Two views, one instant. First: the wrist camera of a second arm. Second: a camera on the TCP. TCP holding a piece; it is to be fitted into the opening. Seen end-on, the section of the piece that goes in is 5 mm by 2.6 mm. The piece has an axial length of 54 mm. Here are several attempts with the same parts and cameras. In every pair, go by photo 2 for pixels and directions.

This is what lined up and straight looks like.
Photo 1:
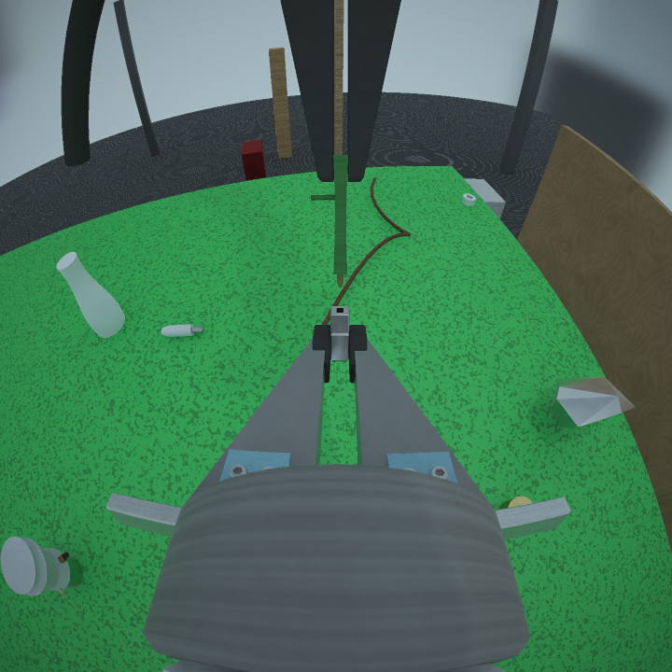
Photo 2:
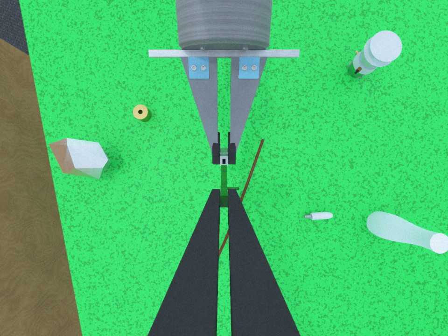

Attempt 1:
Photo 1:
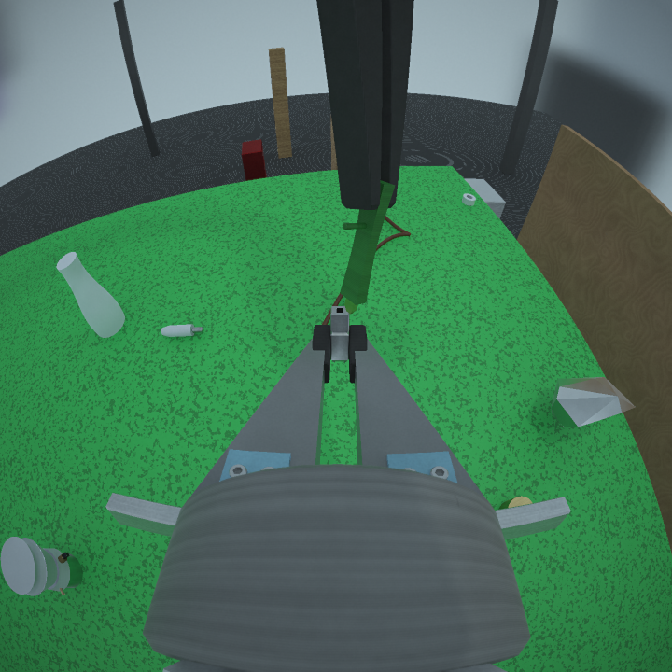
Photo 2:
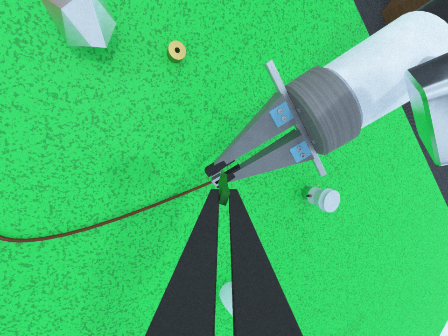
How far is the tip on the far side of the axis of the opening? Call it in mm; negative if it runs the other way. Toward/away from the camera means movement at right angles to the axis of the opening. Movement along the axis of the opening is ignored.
-7.7

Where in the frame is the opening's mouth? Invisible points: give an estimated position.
(217,181)

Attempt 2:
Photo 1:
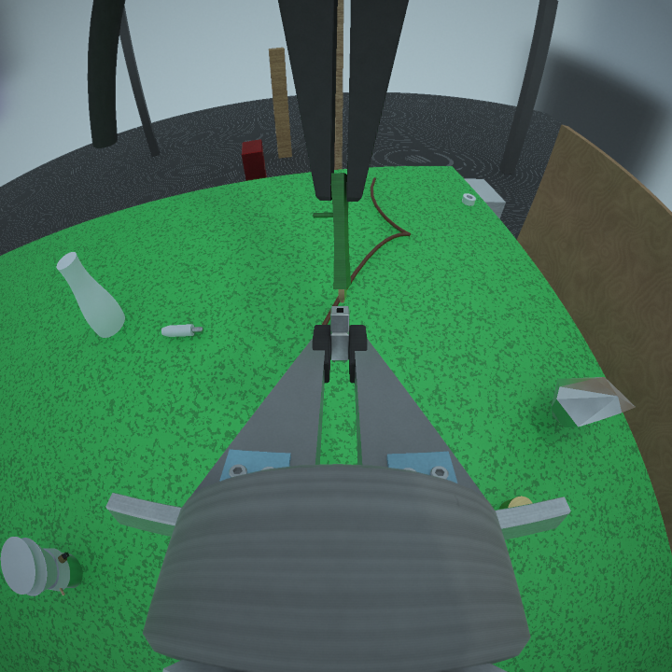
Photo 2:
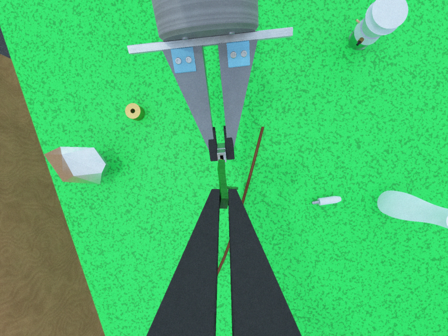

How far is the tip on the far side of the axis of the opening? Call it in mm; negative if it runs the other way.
+0.1

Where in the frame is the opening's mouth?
(221,157)

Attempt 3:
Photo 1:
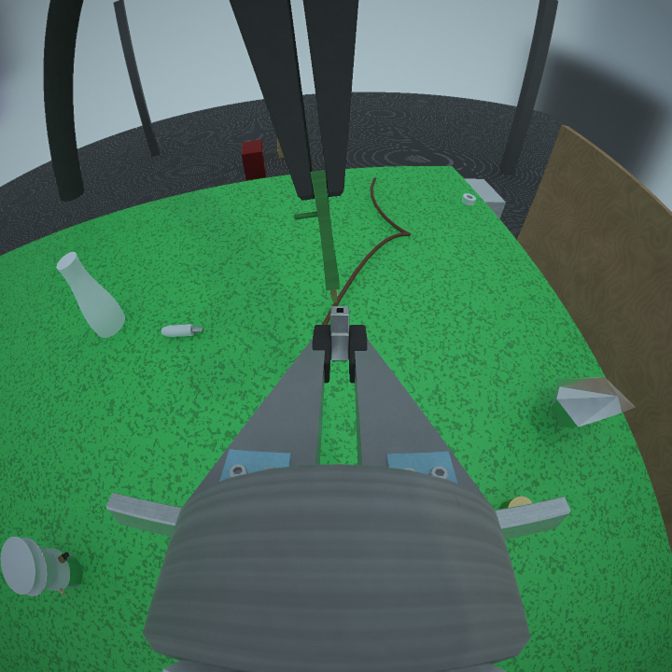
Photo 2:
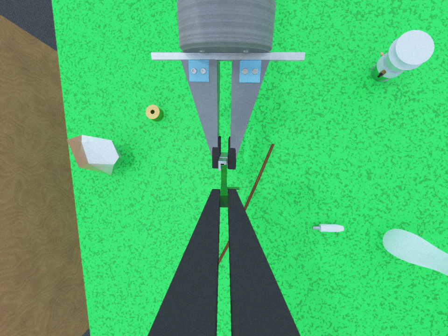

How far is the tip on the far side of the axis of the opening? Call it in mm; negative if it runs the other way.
-2.8

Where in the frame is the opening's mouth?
(222,166)
